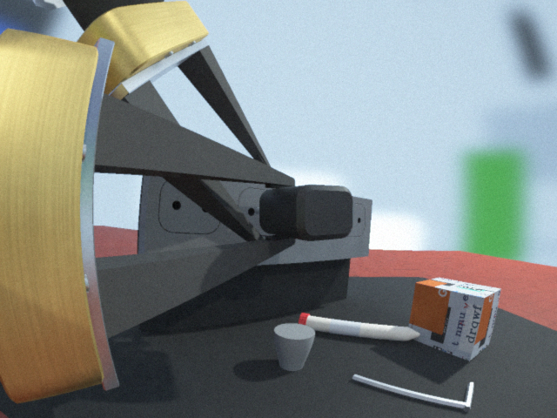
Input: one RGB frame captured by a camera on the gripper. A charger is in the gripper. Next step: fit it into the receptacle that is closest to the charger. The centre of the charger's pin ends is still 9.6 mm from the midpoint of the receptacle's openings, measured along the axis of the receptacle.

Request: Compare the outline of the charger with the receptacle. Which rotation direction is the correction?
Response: Clockwise
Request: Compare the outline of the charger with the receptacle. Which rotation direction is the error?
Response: Counterclockwise
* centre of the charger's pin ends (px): (270, 211)
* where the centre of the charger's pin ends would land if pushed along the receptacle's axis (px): (262, 210)
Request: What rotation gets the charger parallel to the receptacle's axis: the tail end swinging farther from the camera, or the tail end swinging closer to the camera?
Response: farther
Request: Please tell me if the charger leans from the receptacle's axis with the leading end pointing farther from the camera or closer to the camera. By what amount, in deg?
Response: farther, 10°
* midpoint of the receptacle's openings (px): (262, 212)
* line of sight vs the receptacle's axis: 34°
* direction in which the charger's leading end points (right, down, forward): [-0.48, 0.01, 0.88]
